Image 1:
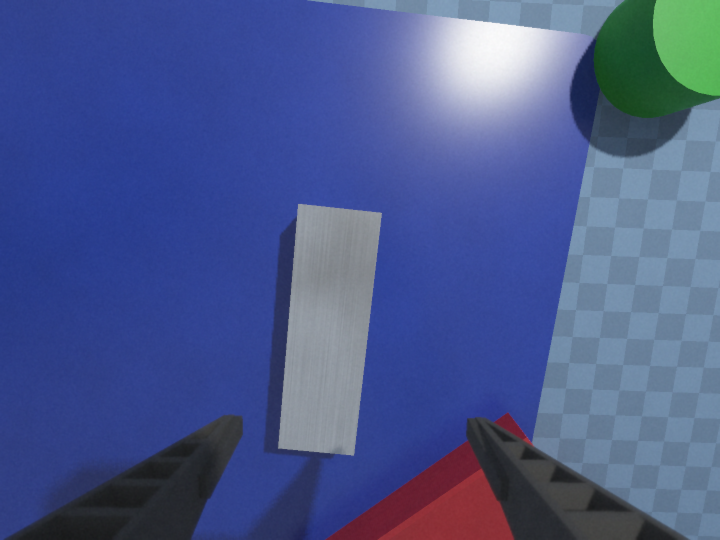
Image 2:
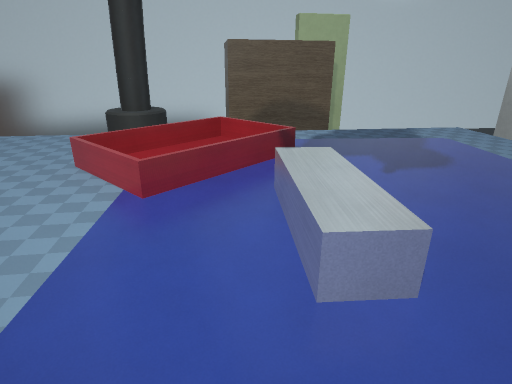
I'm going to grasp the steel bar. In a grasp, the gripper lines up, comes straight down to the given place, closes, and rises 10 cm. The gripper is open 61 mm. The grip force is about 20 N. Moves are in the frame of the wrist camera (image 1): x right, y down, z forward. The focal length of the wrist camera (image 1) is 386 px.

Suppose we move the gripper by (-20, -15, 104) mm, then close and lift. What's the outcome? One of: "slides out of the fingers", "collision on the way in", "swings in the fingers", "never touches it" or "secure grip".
secure grip

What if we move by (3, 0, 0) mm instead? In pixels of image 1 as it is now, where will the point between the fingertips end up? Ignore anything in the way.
(365, 426)

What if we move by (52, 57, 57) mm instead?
(479, 505)

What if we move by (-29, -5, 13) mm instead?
(261, 391)

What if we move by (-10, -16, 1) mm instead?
(317, 366)

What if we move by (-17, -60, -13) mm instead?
(284, 197)

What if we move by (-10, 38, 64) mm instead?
(334, 452)
